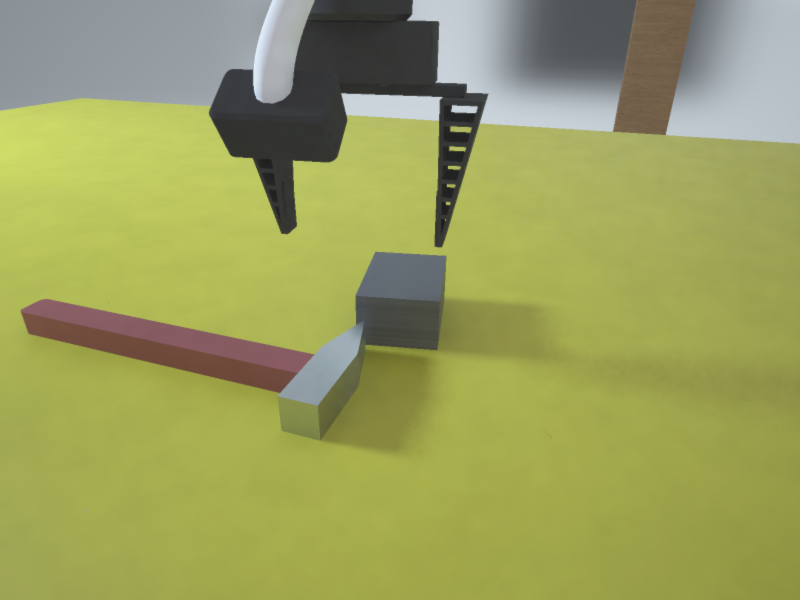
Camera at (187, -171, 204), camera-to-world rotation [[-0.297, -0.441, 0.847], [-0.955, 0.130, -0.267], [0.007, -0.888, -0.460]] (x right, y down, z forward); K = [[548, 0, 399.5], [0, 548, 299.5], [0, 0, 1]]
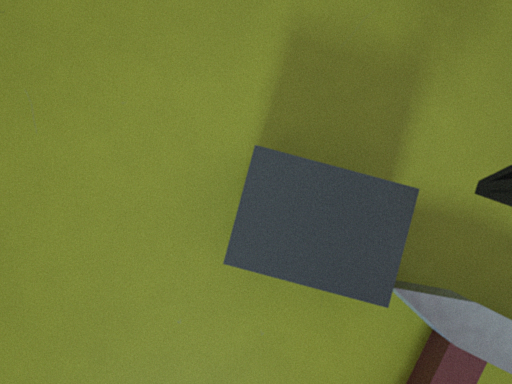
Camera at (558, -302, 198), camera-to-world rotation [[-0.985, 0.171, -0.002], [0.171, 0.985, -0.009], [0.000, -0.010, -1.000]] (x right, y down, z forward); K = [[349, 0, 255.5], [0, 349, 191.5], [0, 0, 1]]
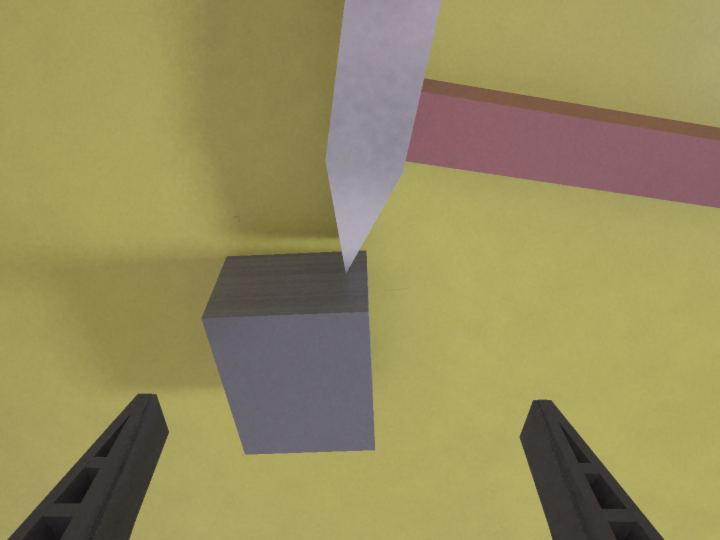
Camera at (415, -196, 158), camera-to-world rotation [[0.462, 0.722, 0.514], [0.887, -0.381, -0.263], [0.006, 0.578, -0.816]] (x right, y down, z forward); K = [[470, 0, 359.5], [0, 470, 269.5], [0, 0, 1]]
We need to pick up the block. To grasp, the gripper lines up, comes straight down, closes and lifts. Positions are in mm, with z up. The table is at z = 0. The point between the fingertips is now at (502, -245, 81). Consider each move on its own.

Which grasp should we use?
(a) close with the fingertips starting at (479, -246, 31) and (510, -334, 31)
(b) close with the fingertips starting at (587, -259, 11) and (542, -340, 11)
(b)

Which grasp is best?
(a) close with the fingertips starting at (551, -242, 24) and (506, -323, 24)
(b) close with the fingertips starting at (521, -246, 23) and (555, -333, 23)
(a)

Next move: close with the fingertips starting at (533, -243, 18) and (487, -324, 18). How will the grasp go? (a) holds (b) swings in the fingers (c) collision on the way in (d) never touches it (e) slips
a

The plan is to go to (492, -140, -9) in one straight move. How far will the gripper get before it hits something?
About 90 mm

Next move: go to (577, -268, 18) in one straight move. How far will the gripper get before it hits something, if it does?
About 70 mm

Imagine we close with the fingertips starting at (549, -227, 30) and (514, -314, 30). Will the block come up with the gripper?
Yes

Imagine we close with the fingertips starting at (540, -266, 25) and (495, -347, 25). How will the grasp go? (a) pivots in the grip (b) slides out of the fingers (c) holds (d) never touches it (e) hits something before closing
e

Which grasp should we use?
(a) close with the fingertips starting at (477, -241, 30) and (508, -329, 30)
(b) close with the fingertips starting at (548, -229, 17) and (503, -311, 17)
(b)

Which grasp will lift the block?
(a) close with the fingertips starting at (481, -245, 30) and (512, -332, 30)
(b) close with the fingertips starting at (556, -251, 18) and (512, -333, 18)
(b)
